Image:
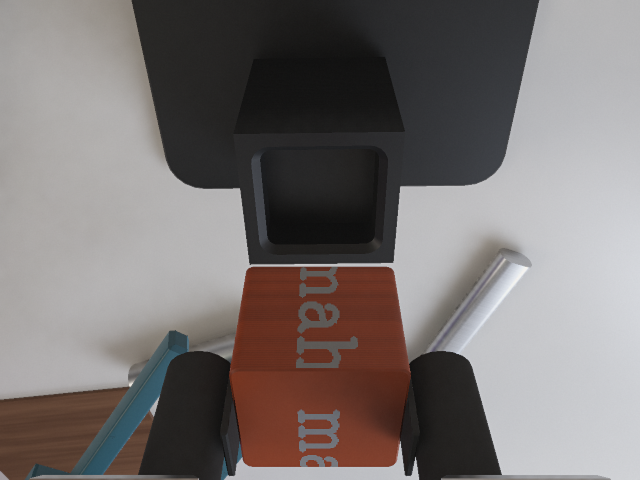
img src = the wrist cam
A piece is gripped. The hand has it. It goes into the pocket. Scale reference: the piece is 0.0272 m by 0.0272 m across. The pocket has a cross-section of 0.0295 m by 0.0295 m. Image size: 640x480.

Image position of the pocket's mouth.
(320, 204)

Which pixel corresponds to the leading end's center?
(320, 317)

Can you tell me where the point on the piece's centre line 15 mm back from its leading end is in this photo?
(320, 379)

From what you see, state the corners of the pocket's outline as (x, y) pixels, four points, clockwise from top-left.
(258, 154), (380, 152), (374, 248), (267, 249)

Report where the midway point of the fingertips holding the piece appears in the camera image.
(319, 370)

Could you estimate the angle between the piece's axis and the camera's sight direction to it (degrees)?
46.1

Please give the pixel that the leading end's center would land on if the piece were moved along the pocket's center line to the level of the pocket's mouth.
(320, 200)

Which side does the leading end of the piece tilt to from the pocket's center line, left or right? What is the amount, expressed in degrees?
0.0°

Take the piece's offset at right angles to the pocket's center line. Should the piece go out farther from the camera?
Yes

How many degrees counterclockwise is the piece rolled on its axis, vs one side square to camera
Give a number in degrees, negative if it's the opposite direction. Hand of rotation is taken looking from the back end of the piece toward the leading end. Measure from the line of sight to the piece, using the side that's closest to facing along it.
0.0

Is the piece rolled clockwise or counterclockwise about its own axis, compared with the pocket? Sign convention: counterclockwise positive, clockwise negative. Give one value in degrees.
-0.9

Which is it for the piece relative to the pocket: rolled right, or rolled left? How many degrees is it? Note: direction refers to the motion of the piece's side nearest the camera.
0.9° right
